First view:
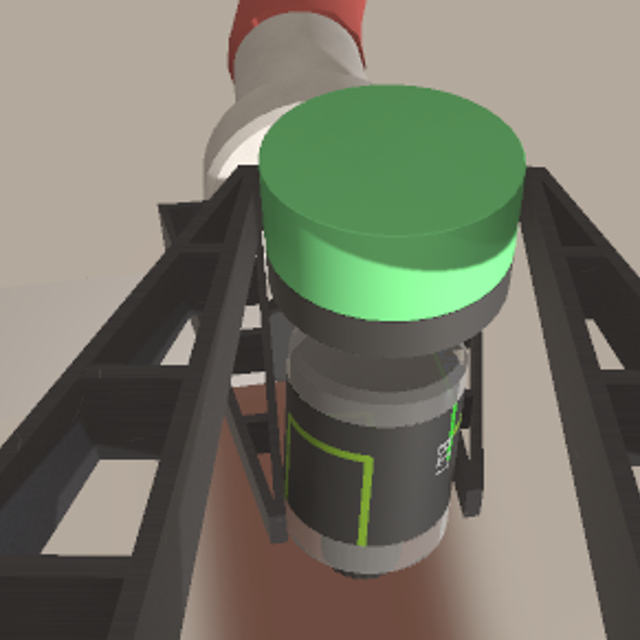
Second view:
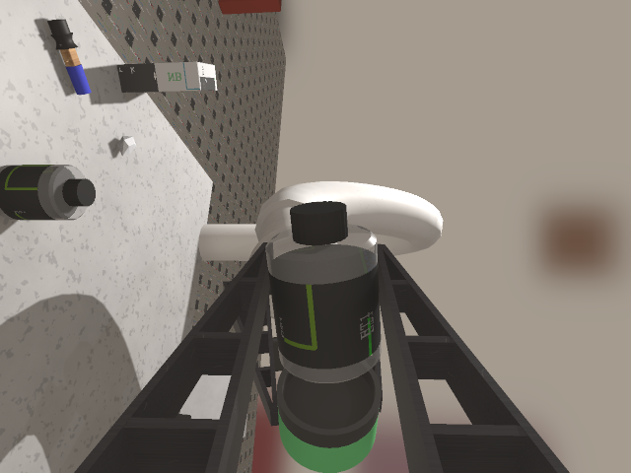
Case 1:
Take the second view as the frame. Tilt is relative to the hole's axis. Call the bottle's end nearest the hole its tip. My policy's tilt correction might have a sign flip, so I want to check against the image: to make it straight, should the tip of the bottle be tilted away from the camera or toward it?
The tip should be tilted away from the camera.

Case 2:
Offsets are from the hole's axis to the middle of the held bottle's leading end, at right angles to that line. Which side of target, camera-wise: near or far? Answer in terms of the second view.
Near.

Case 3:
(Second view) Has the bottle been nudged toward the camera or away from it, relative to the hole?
Toward it

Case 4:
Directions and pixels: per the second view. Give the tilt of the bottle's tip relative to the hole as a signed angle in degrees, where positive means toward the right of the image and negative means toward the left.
+6°

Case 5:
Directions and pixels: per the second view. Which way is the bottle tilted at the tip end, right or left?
Right
